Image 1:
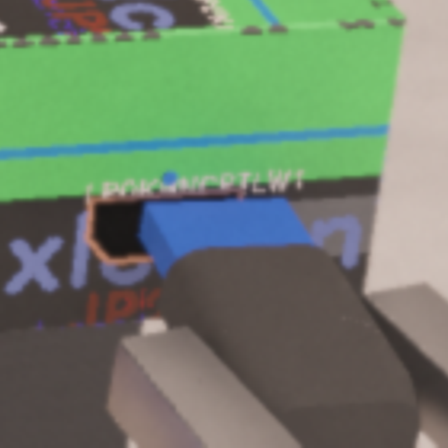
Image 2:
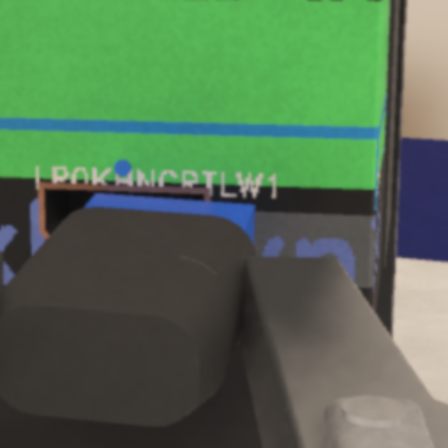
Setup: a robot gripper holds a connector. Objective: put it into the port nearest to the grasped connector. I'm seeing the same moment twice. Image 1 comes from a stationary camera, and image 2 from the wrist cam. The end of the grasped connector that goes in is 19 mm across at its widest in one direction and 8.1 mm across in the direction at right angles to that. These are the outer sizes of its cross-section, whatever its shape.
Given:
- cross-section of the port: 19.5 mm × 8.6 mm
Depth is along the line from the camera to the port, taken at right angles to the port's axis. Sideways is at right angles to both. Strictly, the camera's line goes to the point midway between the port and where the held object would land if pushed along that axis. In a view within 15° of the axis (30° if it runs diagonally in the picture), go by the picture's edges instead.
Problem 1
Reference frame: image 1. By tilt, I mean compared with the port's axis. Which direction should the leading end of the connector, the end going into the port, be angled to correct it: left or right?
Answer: left
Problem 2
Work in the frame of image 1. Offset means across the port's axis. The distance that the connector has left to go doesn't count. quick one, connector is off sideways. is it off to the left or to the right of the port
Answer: to the right
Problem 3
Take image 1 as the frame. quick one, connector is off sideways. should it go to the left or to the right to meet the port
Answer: to the left
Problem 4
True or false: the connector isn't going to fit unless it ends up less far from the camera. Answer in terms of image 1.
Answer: True
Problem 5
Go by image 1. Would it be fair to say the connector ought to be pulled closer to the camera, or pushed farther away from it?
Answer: pulled
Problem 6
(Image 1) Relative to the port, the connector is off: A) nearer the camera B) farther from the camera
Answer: B
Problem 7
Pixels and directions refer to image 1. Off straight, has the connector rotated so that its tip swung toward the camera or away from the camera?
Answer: Toward the camera
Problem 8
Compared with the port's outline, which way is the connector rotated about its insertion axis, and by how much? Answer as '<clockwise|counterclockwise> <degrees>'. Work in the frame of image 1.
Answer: clockwise 2
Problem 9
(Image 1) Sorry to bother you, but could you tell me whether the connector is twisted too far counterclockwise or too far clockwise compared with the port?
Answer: Clockwise
